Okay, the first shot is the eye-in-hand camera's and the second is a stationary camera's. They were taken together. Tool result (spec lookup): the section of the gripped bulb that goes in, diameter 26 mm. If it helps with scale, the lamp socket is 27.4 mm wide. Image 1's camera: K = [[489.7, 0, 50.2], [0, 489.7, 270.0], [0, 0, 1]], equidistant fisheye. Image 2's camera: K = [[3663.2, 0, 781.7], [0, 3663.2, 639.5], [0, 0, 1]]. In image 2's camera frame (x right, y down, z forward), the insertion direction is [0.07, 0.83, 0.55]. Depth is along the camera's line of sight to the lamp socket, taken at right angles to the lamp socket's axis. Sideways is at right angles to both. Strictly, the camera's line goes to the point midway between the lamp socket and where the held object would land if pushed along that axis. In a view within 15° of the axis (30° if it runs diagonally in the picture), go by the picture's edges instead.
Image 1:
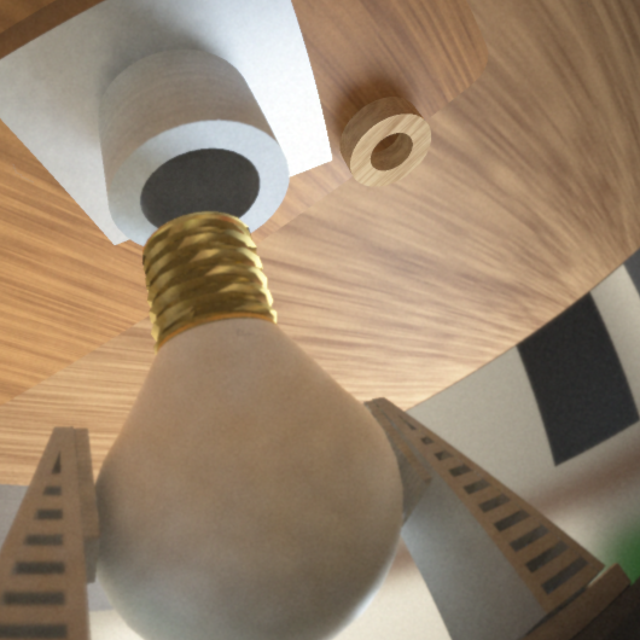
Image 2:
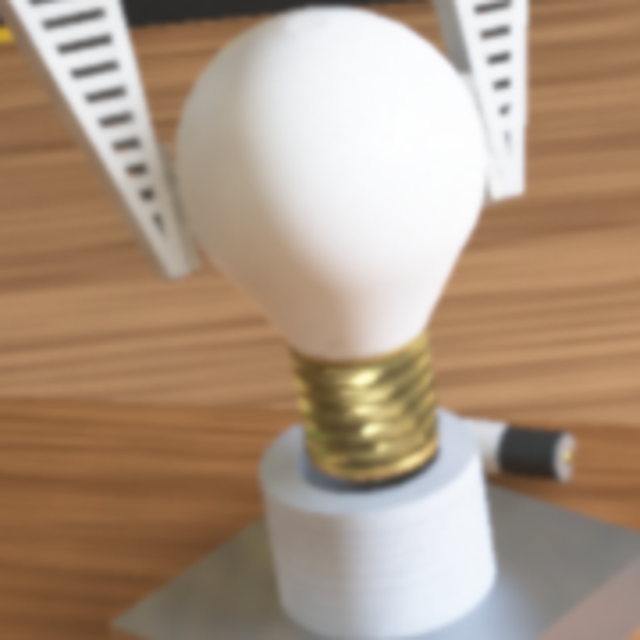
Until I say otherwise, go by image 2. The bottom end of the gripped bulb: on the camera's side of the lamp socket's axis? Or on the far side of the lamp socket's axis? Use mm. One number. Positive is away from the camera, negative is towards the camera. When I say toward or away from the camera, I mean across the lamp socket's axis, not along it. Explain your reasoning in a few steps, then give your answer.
Image 2: leading end at x=374, y=446, lamp socket at x=368, y=456
Image 1: leading end at x=196, y=246, lamp socket at x=201, y=195
Let g be the gap along the axis, d the offset away from image 2's camera, and s the offset to the right in image 2
s ≈ 1.4 mm
In image 2 it looks 1.7 mm out along the axis: 0.87 g + 0.5 d = 1.7
In image 1 it looks 10.7 mm out along the axis: 0.75 g - 0.53 d + 0.4 s = 10.7
Solving: g = 7.1 mm, d = -9.0 mm
Final answer: -9.0

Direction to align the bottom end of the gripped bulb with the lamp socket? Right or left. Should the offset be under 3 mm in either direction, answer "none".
none

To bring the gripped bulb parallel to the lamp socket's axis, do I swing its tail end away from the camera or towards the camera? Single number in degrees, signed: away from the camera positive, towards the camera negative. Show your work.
If it were straight, the gripped bulb would be seen about 60° from end-on
It's seen about 60° from end-on
Its tail end leans 60 - 60 = 0°
Final answer: 0
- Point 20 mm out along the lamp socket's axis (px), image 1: x=222, y=269
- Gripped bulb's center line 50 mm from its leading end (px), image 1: x=240, y=471
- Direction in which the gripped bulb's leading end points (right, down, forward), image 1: [-0.02, -0.81, 0.58]
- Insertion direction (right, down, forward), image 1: [-0.02, -0.81, 0.58]
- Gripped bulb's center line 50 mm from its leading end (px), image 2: x=336, y=205
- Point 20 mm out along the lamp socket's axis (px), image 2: x=353, y=364
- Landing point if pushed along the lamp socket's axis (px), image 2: x=379, y=479
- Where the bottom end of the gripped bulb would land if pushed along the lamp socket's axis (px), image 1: x=190, y=222

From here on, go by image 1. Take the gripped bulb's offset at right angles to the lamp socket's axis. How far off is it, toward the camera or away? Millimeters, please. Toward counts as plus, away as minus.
-8.1 mm

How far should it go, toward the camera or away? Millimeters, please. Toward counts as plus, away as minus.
+8.1 mm

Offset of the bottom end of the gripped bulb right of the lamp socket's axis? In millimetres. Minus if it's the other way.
-4.1

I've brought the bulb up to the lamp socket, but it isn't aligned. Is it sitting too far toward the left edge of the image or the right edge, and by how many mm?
The left edge, 4.1 mm
